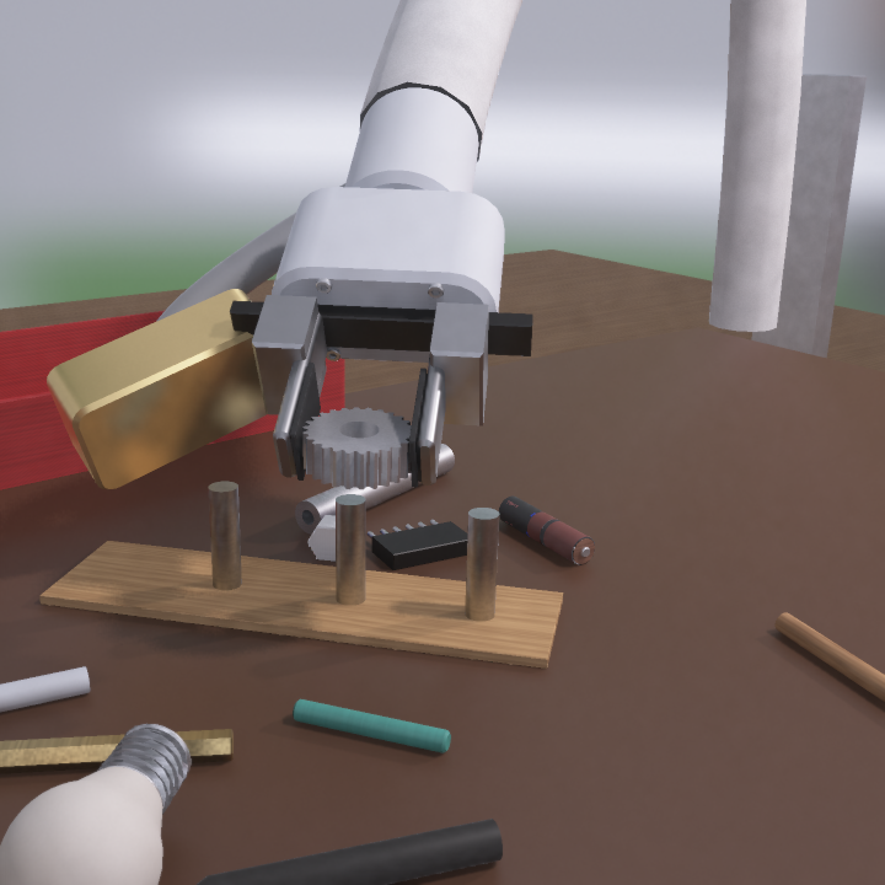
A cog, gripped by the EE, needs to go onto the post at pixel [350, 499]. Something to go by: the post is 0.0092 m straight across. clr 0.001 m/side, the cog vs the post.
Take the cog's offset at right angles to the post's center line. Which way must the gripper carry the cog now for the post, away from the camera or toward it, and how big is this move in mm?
Away from the camera, 19.2 mm.

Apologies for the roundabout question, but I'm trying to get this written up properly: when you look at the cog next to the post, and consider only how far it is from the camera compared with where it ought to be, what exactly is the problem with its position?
It's too close to the camera

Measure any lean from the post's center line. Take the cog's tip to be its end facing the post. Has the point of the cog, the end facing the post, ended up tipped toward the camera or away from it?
Away from it

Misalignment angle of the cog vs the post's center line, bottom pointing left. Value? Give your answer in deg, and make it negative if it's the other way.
1
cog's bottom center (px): [358, 464]
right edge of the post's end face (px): [365, 499]
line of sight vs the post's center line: 68 degrees
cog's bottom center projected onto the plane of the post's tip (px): [358, 524]
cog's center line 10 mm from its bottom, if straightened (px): [358, 430]
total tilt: 6 degrees
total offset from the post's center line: 19.3 mm
